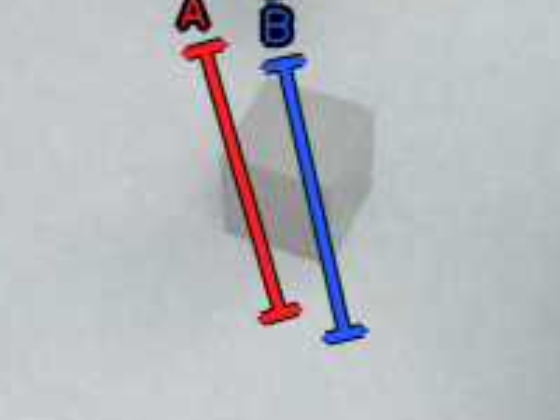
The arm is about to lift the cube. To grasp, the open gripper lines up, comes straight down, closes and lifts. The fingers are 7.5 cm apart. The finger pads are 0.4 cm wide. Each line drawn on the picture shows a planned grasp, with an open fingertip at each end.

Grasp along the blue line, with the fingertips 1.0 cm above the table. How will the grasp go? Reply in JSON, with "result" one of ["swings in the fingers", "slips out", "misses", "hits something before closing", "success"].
{"result": "success"}
